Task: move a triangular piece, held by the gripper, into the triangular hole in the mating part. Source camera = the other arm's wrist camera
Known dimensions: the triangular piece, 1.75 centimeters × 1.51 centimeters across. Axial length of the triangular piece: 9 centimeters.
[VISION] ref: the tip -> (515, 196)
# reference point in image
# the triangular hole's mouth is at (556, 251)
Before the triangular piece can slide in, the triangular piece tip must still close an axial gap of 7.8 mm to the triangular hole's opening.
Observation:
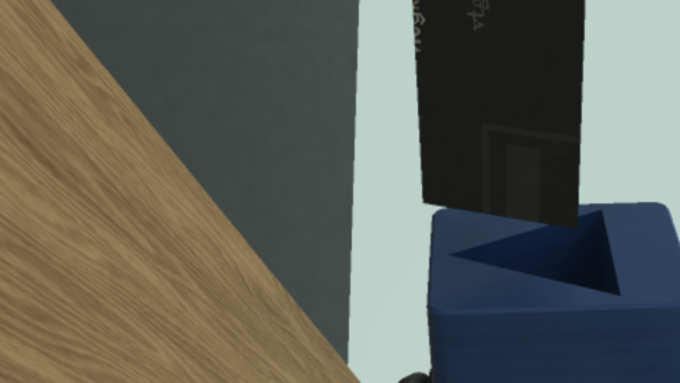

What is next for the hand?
Roll the triangular piece 8 deg clockwise, as seen from its rear end. Move the triangular piece 0.5 cm right and 0.2 cm farther from the camera. Then slide it straight in.
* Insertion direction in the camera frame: [0.00, 0.82, 0.57]
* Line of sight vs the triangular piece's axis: 64 deg
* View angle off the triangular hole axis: 63 deg
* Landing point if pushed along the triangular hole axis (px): (516, 260)
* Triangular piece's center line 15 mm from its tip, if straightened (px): (511, 60)
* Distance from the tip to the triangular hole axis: 0.5 cm
